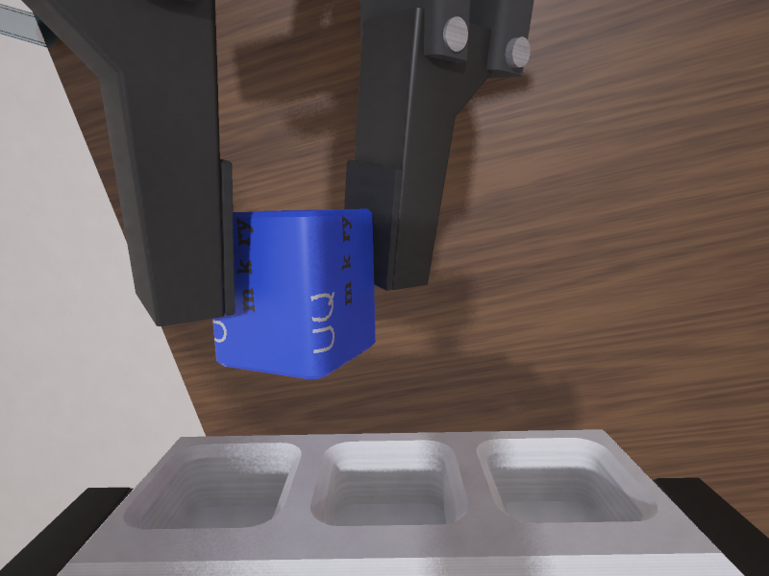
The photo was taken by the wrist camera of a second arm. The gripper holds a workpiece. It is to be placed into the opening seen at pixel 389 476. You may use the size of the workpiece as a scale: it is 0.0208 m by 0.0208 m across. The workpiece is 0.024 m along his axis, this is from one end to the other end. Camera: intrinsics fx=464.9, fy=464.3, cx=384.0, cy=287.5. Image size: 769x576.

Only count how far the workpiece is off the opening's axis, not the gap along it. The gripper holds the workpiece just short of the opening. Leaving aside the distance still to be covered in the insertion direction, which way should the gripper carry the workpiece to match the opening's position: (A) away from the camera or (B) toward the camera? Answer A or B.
B
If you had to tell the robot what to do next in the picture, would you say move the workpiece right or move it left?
I'd say move it right.
